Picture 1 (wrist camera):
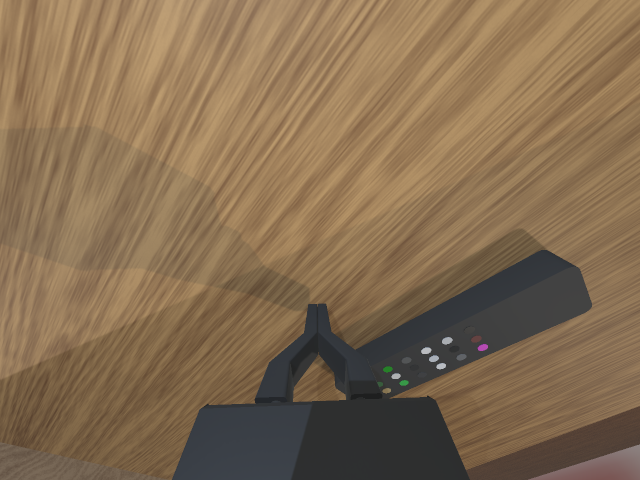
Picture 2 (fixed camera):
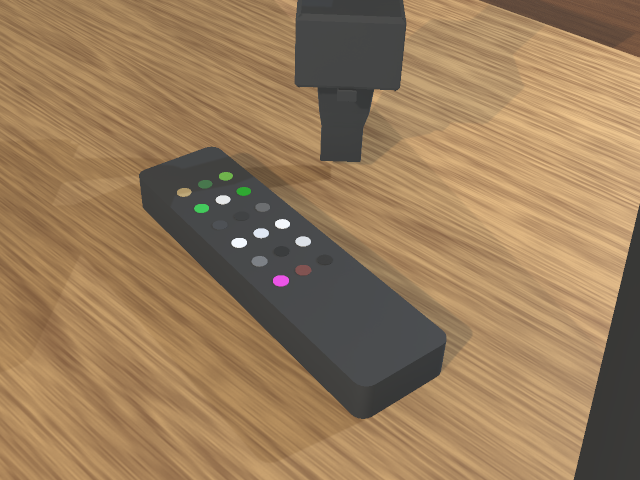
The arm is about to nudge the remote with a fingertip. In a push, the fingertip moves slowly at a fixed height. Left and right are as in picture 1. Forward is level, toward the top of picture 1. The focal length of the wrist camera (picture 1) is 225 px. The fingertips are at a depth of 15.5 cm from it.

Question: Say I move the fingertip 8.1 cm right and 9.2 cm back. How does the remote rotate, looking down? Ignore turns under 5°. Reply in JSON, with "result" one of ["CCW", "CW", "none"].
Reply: {"result": "CCW"}

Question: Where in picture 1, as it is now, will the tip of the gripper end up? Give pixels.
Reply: (409, 388)
